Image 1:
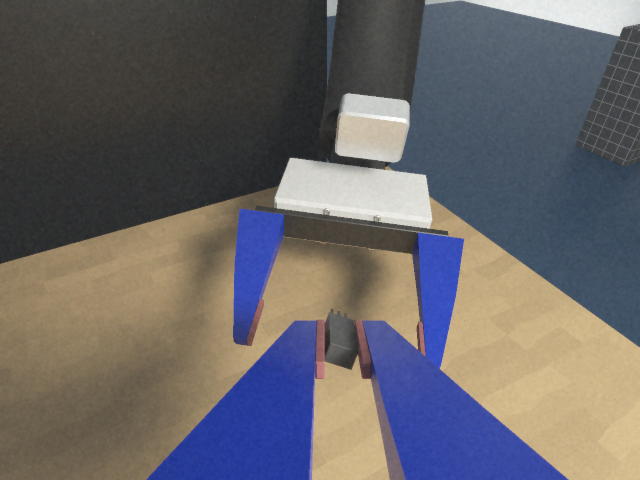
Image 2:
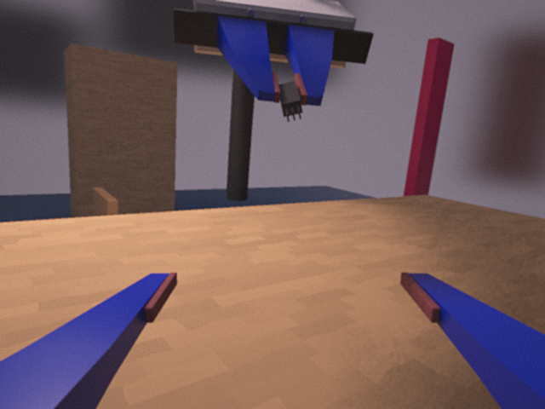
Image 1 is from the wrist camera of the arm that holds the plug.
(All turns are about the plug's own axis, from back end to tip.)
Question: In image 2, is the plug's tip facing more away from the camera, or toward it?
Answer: toward

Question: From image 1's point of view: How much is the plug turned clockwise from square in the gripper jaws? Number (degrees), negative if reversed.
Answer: 19
